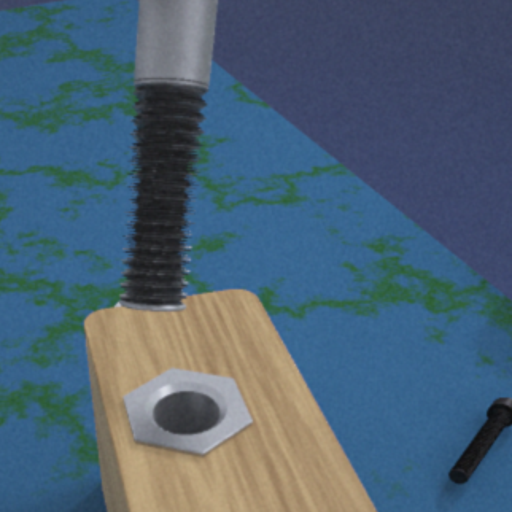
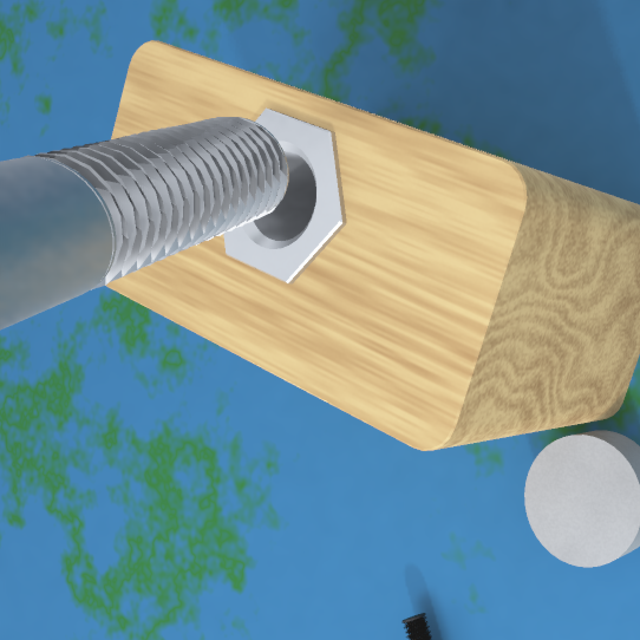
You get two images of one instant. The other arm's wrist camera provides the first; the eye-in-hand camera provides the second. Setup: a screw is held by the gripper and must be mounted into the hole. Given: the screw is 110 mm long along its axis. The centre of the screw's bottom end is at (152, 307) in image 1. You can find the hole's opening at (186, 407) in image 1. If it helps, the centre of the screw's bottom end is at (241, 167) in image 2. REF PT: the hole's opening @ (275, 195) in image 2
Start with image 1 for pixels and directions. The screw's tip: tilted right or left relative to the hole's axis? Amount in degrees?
left, 6°
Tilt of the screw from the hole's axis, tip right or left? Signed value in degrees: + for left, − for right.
6
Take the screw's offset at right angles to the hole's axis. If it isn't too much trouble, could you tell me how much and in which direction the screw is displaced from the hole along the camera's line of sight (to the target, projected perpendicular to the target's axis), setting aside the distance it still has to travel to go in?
14 mm away from the camera
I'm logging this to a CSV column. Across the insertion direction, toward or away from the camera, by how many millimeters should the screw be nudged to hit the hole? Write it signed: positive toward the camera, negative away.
14
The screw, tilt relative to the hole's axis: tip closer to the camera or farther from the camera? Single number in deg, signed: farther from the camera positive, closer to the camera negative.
-26
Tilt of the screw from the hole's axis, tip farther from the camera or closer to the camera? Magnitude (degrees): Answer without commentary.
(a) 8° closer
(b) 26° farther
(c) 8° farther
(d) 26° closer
d
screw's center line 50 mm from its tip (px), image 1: (169, 110)
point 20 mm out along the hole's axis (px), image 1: (186, 352)
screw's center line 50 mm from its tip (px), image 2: (72, 220)
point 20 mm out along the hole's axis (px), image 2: (202, 181)
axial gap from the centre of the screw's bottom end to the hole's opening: 26 mm
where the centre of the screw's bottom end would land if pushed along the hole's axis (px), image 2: (334, 187)
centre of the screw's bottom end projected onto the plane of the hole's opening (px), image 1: (154, 378)
